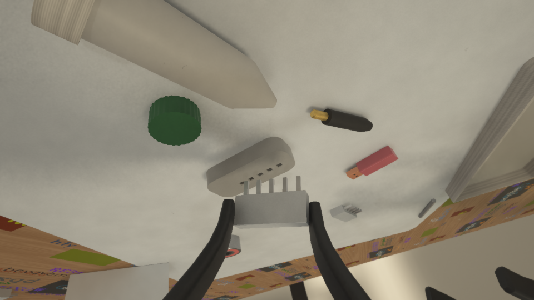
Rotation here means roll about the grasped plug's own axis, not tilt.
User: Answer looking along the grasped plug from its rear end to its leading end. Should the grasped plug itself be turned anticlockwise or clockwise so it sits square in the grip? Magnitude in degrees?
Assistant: Clockwise, 18°
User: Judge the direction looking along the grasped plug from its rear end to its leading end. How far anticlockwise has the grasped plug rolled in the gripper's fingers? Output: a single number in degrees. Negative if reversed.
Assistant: 18
